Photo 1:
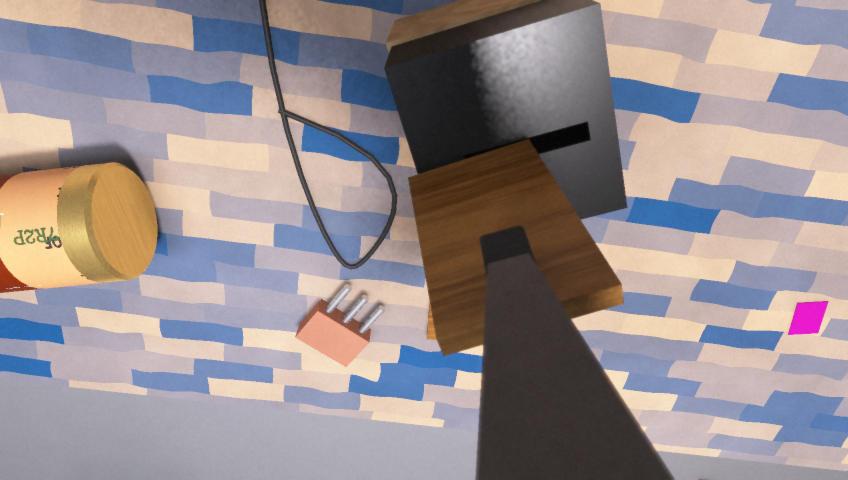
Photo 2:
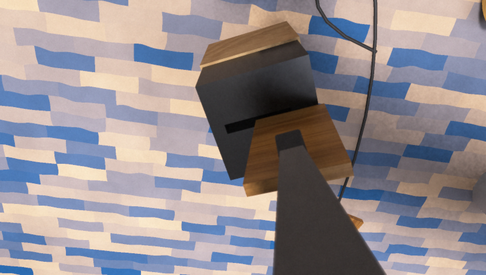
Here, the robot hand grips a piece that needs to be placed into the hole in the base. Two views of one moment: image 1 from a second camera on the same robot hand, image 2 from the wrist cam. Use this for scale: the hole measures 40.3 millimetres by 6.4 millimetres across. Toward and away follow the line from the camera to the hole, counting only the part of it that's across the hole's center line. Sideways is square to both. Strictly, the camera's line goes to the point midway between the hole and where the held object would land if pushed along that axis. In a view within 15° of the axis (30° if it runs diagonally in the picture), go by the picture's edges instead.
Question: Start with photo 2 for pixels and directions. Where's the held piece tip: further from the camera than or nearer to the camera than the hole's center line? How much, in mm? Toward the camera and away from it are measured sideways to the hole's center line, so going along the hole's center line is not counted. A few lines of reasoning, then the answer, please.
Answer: Photo 2: leading end at [290, 116], hole at [258, 120]
Photo 1: leading end at [469, 165], hole at [526, 147]
Let g be the gap along the axis, d the offset away from photo 2's camera, and s the offset to the right in photo 2
s ≈ 18.8 mm
In photo 2 it looks -0.6 mm out along the axis: 0.43 g + 0.9 d - 0.11 s = -0.6
In photo 1 it looks -3.0 mm out along the axis: 0.36 g - 0.9 d - 0.25 s = -3.0
Solving: g = 4.0 mm, d = -0.3 mm
=> nearer, 0.3 mm
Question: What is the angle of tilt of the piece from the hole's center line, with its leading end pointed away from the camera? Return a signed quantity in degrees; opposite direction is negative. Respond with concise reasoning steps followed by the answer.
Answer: Leading end at [290, 116]
20 mm back along its center line: [291, 128]
If it were straight, that would be at [295, 132]
The difference has a component of 4.1 px nearer to the camera
At about 1.7 px/mm, that's 4.1 / 1.7 = 2.4 mm
Its back end leans asin(2.4 / 20) = 7° that way, so its leading end points further from the camera
=> +7
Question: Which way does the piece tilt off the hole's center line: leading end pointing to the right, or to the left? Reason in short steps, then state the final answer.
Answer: Leading end at [290, 116]
20 mm back along its center line: [291, 128]
If it were straight, that would be at [295, 132]
The difference has a component of 3.2 px to the left
At about 1.95 px/mm, that's 3.2 / 1.95 = 1.6 mm
Its back end leans asin(1.6 / 20) = 5° that way, so its leading end points to the right
=> right
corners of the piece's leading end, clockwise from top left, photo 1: [407, 177], [528, 138], [531, 154], [413, 192]
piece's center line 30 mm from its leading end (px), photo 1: [488, 214]
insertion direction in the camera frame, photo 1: [0.00, -0.47, 0.88]
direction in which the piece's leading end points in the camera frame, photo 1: [-0.11, -0.55, 0.83]
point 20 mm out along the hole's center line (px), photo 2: [260, 136]
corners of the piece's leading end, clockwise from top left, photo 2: [255, 120], [324, 103], [326, 112], [258, 128]
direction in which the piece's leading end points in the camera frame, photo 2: [0.11, -0.38, 0.92]
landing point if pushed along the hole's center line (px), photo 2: [289, 113]
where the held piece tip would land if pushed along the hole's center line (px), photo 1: [469, 161]
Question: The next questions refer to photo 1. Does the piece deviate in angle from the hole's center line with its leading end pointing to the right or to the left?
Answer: left
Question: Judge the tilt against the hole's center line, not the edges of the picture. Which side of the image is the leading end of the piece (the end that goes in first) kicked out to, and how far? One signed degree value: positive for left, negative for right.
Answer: 4°
